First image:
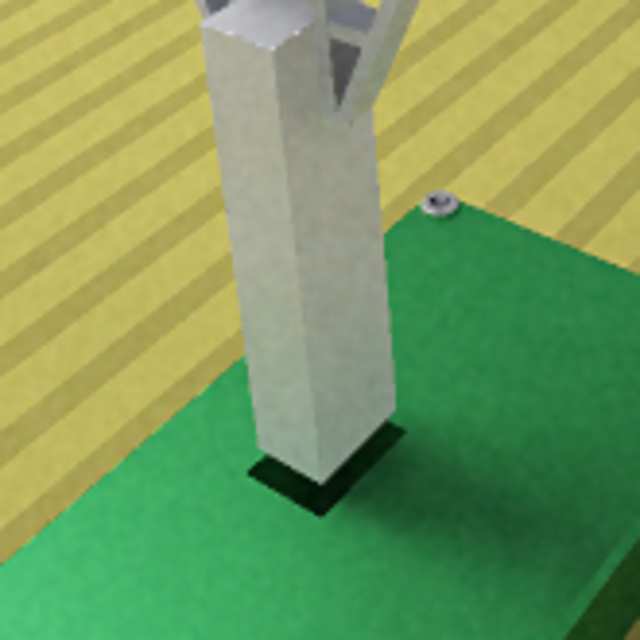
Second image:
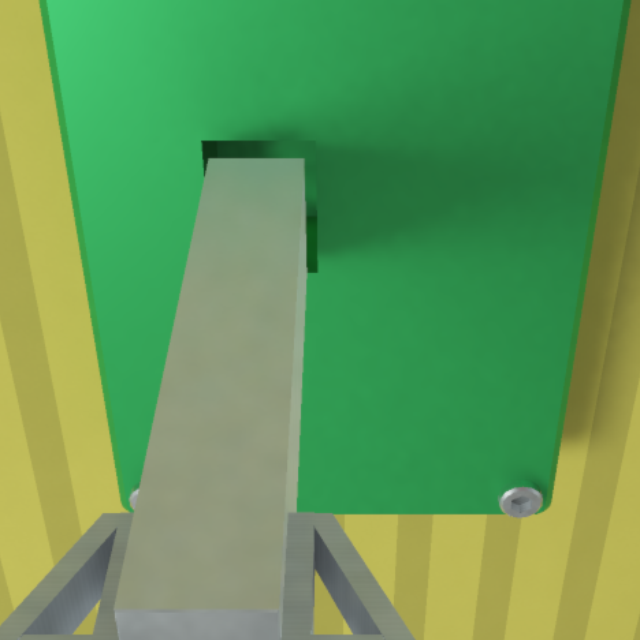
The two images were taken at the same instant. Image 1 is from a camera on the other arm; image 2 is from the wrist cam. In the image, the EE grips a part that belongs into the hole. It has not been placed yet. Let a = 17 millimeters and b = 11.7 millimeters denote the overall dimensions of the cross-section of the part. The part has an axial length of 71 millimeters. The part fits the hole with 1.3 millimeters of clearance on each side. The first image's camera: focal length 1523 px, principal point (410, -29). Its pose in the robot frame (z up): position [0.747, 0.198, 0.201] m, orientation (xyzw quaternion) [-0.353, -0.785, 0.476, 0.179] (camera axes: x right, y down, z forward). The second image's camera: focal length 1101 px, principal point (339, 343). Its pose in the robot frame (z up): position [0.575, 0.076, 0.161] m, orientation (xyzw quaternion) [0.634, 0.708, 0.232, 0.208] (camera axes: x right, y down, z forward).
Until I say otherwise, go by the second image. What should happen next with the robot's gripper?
It's lined up and straight, so guide it straight in.
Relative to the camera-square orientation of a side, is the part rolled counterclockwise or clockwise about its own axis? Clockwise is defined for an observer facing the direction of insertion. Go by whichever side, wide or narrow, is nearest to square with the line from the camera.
counterclockwise
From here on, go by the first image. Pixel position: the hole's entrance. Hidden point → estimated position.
(327, 451)
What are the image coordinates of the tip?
(328, 429)
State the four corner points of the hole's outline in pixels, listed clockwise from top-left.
(244, 473), (332, 391), (407, 430), (321, 519)
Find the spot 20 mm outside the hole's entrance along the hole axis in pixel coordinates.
(315, 347)
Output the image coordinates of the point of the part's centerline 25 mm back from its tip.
(314, 295)
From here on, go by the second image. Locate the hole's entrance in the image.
(261, 209)
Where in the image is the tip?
(259, 218)
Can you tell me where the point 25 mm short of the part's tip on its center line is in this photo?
(246, 332)
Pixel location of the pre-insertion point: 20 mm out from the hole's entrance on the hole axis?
(252, 295)
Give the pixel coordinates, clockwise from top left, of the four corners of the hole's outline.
(201, 140), (315, 140), (317, 273), (211, 273)
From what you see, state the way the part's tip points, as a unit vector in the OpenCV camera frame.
[0.00, -0.59, 0.81]
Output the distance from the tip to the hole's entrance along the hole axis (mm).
4
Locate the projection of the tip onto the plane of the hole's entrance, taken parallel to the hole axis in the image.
(261, 203)
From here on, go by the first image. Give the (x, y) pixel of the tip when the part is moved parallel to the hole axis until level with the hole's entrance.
(330, 448)
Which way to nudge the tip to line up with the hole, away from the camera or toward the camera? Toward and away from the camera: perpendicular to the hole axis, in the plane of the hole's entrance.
toward
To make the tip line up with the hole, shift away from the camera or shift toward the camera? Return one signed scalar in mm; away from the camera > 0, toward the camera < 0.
-1
